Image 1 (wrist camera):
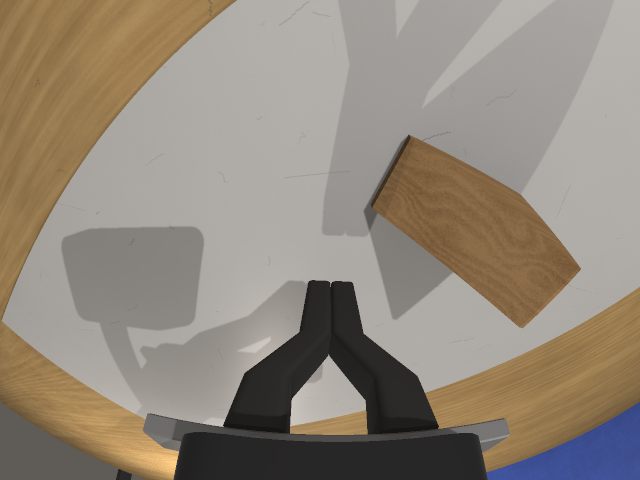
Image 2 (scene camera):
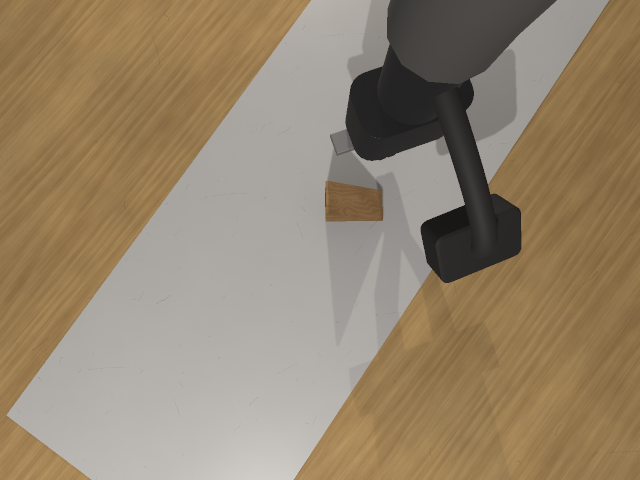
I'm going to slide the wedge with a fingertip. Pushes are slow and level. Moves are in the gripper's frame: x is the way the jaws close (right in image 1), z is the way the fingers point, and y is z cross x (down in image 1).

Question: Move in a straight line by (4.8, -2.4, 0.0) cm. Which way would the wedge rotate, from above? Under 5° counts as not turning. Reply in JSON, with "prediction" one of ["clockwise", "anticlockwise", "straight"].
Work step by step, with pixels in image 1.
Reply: The push goes from (329, 296) to (471, 251).
In image 1, it goes mostly right.
The center of mass is at (482, 228).
The push's line passes below the center of mass.
Pushing right, below the center of mass, turns it counterclockwise.
Answer: {"prediction": "anticlockwise"}

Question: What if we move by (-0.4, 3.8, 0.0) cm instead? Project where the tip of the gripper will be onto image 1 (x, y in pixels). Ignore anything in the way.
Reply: (315, 350)
